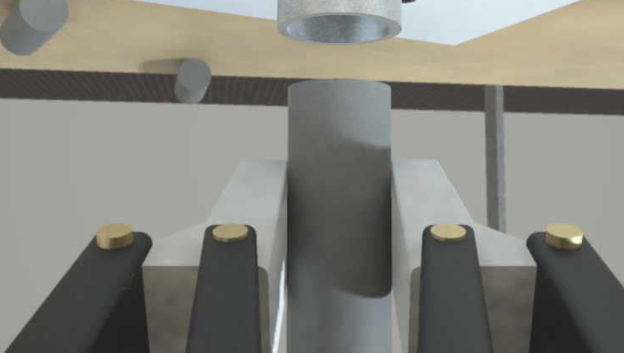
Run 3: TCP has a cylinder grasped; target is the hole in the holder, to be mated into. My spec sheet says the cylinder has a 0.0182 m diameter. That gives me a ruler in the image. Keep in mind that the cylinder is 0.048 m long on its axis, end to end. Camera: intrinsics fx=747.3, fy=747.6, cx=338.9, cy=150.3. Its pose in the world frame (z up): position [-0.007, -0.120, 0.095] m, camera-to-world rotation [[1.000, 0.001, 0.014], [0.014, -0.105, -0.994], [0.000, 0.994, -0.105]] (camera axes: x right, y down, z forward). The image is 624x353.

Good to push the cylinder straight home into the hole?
Yes. It's lined up and straight, so push it straight in.

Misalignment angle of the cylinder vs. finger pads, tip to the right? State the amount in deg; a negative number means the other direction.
0

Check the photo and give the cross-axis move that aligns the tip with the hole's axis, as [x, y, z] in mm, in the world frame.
[0.0, -0.3, 0.0]

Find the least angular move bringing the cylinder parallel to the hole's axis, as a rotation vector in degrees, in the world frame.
[0, 0, 0]

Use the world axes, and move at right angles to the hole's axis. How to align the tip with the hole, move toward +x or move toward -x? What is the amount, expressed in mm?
0 mm
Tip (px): (339, 88)
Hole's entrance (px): (339, 30)
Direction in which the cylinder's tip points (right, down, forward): [0.00, -0.99, 0.11]
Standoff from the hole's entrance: 11 mm
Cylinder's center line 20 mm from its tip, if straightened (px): (339, 201)
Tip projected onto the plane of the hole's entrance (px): (339, 29)
